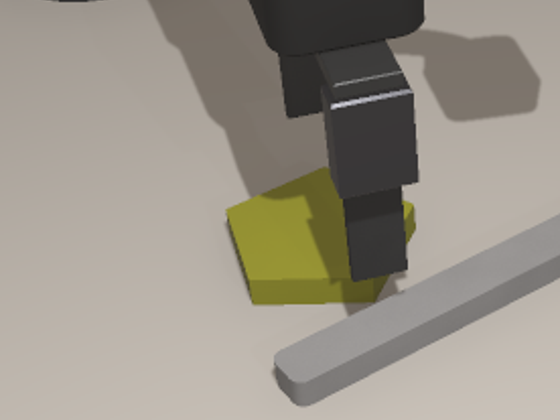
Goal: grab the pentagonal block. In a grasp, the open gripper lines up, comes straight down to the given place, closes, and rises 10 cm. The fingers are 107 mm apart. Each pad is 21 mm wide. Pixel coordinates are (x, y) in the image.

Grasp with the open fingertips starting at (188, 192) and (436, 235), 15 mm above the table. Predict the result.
The fingers miss it, and close on air.
